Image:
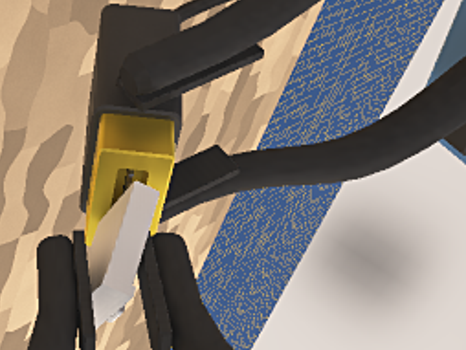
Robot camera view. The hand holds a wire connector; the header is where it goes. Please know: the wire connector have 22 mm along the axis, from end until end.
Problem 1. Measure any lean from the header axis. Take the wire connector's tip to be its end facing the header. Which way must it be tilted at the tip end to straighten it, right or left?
left

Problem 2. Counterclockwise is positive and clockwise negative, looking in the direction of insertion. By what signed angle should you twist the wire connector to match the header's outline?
+17°

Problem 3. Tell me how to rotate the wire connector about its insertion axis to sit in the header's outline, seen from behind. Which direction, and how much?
Counterclockwise, 17 degrees

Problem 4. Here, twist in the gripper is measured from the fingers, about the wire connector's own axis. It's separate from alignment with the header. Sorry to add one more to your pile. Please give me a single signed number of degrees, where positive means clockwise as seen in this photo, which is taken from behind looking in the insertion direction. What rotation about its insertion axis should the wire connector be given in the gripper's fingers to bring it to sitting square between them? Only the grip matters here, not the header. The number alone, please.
-18

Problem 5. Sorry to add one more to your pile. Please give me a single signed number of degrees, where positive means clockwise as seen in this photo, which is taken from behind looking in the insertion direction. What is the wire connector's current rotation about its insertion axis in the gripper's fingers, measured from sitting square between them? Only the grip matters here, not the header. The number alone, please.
18

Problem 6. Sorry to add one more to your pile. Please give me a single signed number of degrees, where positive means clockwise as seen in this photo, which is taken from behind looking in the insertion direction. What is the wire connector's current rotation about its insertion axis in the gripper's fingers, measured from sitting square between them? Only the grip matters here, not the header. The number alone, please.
18

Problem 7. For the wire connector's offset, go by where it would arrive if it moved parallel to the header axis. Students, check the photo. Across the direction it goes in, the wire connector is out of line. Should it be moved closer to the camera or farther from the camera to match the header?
Farther

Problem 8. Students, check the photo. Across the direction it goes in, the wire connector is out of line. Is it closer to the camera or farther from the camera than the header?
Closer

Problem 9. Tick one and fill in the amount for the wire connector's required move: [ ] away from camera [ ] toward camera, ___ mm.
Away from camera, 2.0 mm

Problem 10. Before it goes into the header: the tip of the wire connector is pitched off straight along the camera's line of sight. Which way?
Toward the lens
